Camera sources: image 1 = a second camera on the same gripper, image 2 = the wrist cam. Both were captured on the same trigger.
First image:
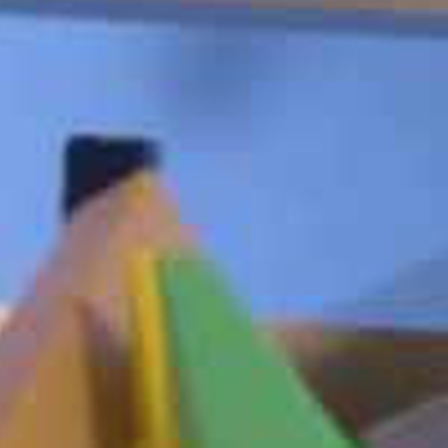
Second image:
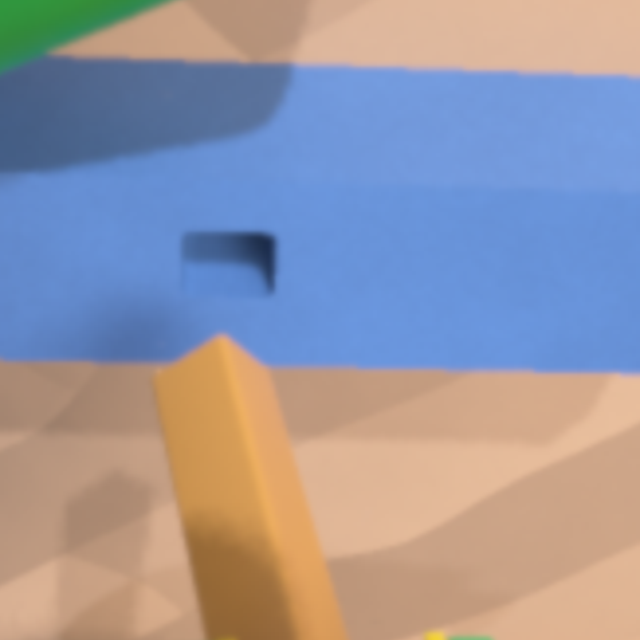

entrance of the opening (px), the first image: (111, 186)
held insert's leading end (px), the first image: (138, 230)
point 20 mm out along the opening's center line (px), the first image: (129, 258)
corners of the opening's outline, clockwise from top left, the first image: (64, 133), (163, 138), (158, 240), (59, 234)
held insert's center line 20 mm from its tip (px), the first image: (96, 315)
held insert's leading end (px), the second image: (210, 373)
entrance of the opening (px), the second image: (228, 265)
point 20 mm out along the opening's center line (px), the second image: (222, 442)
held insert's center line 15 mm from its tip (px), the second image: (247, 521)
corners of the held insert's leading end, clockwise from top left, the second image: (146, 377), (221, 330), (271, 370), (199, 414)
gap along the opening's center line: 13 mm
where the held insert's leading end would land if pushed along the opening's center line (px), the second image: (215, 265)
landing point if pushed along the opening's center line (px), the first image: (125, 187)

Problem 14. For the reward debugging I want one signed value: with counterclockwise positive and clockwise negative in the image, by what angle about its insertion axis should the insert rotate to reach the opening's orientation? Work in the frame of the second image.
-35.8°

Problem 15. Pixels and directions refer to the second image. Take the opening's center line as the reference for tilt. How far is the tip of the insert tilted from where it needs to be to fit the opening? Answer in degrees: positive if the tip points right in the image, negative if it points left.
-13.2°

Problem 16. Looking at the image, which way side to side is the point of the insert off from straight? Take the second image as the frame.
Left

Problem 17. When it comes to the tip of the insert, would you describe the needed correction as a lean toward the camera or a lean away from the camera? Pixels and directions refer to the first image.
Toward

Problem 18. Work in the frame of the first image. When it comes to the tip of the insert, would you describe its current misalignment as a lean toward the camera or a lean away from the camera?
Away
